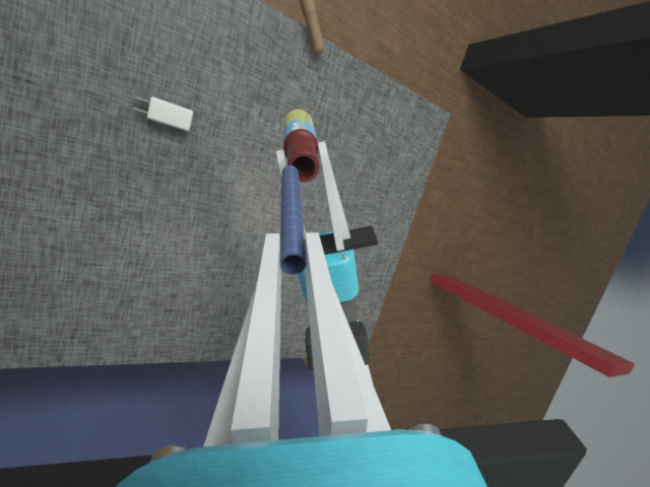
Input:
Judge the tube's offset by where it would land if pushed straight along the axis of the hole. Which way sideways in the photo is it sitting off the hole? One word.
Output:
left

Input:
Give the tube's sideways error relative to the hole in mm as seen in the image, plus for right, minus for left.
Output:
-7.9 mm

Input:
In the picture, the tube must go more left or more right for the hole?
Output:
More right

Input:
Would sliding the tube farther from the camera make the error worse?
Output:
Yes
